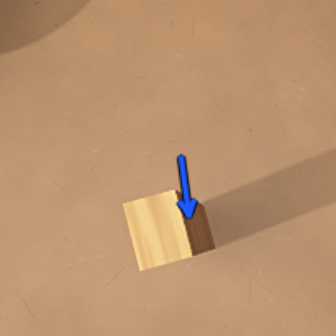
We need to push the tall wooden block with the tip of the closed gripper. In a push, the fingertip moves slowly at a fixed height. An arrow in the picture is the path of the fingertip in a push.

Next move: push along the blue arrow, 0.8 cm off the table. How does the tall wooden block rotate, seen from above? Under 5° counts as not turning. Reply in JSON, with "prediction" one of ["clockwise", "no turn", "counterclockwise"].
{"prediction": "no turn"}
